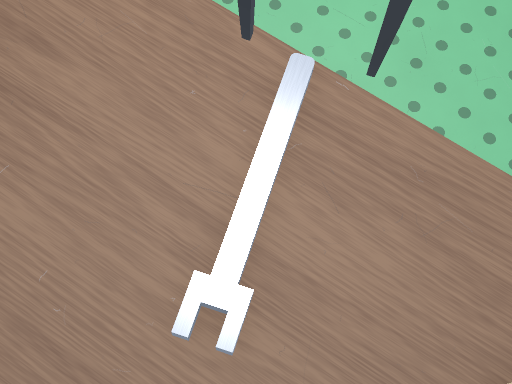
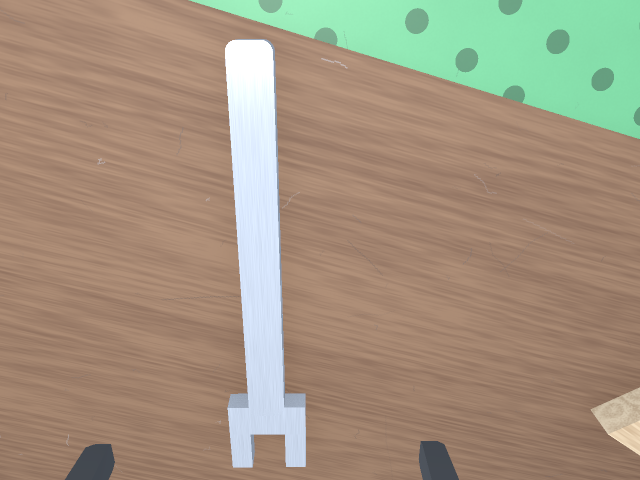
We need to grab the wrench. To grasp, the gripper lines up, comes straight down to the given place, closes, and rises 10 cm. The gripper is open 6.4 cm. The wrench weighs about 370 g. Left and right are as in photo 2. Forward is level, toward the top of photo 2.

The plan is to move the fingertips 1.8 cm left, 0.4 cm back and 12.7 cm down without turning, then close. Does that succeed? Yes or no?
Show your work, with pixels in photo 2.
Open fingertips: (178, 232) and (322, 231)
Their height above the table: 0.5 cm
Way in: clear.
The fingers overlap it by 0.5 cm from their tips.
Width at the pads: 1.8 cm
Once gripped, the pads press on it head-on.
Weight: about 370 g
Center of mass: (262, 306), 3.8 cm horizontally from the middle of where it's gripped
The pads can hold that.
Answer: Yes
